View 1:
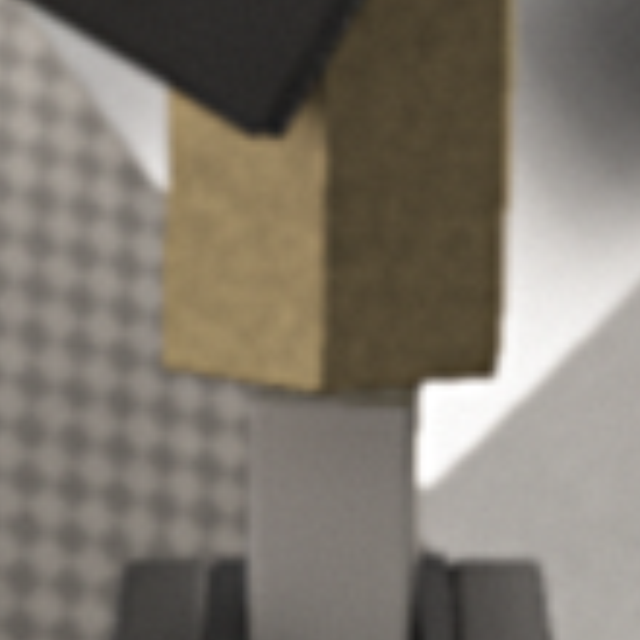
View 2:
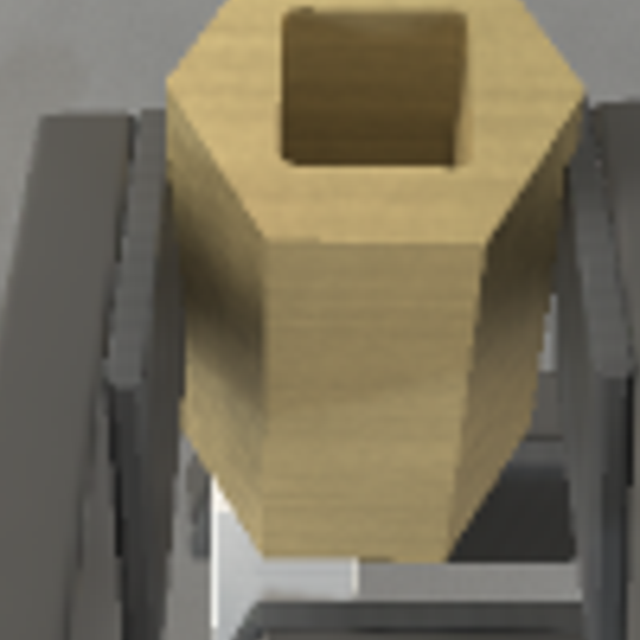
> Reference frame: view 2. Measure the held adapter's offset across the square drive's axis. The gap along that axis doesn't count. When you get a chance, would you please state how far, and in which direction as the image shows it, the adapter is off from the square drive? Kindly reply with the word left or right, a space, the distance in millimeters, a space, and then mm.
right 4.0 mm
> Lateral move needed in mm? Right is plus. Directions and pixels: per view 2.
-4.0 mm
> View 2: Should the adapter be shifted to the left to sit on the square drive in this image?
Yes
